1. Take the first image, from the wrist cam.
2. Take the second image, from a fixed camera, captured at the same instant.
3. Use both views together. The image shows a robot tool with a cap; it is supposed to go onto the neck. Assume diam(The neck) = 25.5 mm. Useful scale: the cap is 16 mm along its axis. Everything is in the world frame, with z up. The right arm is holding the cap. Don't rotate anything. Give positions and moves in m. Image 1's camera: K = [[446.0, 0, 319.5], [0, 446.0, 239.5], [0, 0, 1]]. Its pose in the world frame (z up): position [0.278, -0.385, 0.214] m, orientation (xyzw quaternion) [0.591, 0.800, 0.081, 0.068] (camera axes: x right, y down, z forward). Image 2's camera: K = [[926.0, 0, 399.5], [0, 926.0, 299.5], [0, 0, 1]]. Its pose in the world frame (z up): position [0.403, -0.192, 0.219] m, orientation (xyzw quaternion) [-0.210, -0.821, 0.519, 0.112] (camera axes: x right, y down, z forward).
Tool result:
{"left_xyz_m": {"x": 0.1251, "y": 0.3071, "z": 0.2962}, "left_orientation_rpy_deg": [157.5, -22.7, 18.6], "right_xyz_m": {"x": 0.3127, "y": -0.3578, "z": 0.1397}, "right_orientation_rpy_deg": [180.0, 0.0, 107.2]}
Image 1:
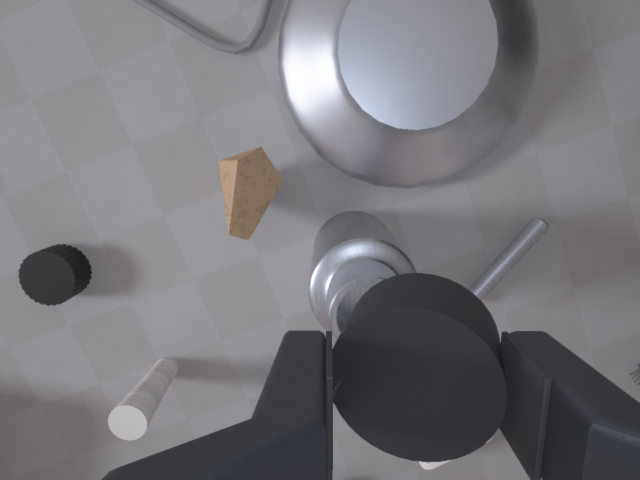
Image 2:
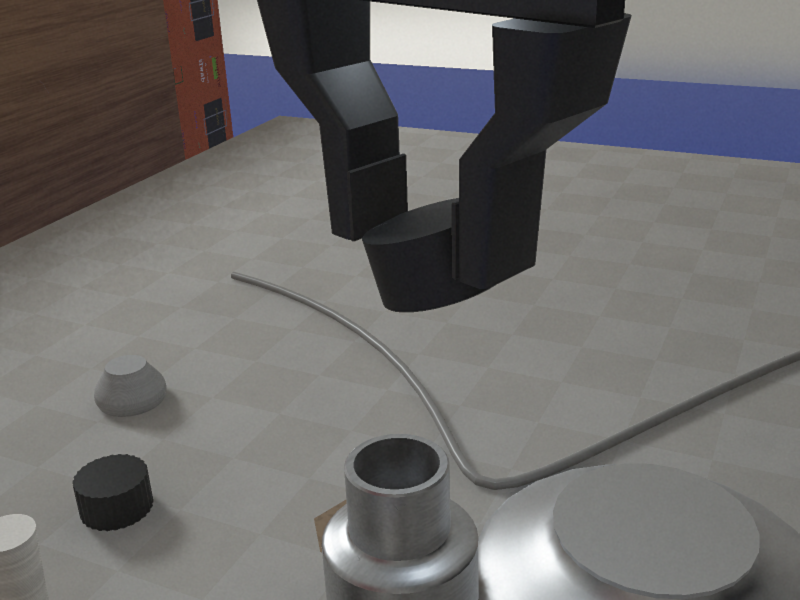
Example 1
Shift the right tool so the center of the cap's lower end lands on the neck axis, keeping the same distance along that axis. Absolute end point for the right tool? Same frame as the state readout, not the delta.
{"x": 0.3262, "y": -0.3593, "z": 0.1397}
